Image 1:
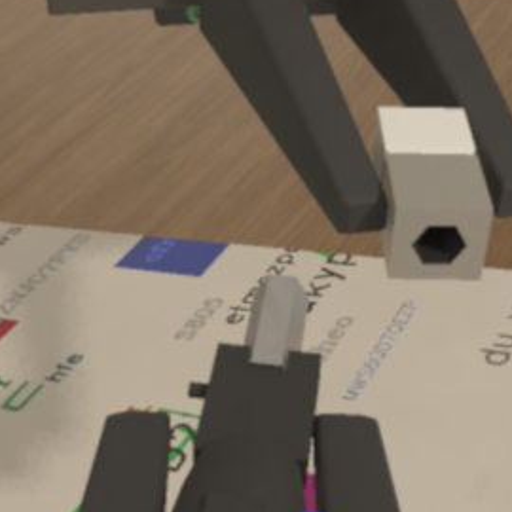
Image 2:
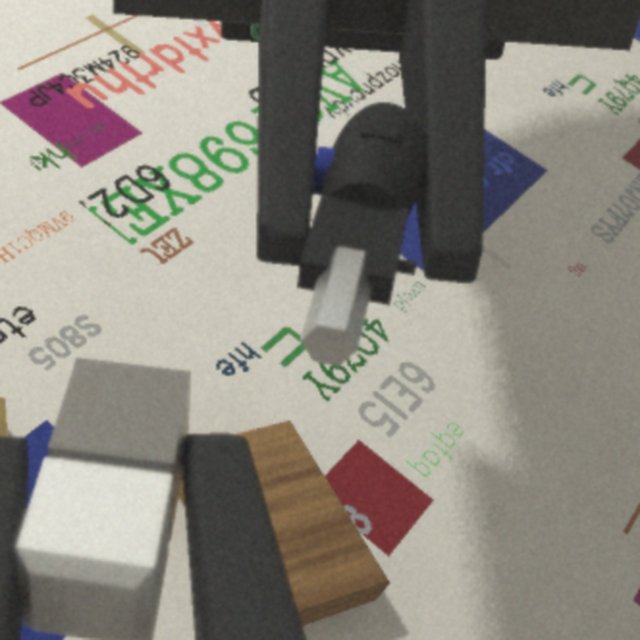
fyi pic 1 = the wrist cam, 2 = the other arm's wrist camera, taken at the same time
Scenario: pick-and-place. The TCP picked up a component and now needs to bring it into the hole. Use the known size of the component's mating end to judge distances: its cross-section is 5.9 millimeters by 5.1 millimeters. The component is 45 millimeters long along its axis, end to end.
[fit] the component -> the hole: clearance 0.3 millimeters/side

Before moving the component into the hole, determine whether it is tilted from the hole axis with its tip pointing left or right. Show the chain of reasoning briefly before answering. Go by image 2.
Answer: Tip at (328, 346)
30 mm back along its center line: (369, 190)
If it were straight, that would be at (335, 187)
The difference has a component of 33.5 px right
At about 8.31 px/mm, that's 33.5 / 8.31 = 4.0 mm
Its rear end leans asin(4.0 / 30) = 8° that way, so its tip points left
So: Left
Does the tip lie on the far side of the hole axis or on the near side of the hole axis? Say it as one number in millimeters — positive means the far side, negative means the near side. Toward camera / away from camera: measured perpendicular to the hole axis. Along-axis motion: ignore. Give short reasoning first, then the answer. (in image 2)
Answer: Image 2: tip at (328, 346), hole at (133, 403)
Image 1: tip at (282, 293), hole at (439, 245)
Let g be the gap along the axis, d the offset away from image 2's camera, and s the offset to the right in image 2
s ≈ 18.2 mm
In image 2 it looks 10.4 mm out along the axis: 0.71 g - 0.7 d + 0.08 s = 10.4
In image 1 it looks 1.5 mm out along the axis: 0.62 g + 0.76 d - 0.19 s = 1.5
Solving: g = 10.5 mm, d = -2.1 mm
So: -2.1
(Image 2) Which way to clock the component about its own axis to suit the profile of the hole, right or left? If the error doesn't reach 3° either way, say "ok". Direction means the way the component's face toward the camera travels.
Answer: ok
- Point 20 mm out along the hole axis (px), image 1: (465, 365)
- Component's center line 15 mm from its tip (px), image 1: (263, 391)
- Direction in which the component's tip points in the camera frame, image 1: [0.12, -0.59, 0.80]
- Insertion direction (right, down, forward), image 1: [-0.01, -0.60, 0.80]
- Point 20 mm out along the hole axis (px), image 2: (163, 278)
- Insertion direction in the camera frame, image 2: [-0.18, 0.59, -0.79]
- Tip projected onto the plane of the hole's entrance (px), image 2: (325, 418)
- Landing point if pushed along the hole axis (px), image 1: (280, 234)
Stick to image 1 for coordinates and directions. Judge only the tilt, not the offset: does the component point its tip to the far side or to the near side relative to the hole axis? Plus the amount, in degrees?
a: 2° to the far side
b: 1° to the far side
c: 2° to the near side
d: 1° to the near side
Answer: a
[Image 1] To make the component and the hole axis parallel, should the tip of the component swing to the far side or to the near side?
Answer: Near side
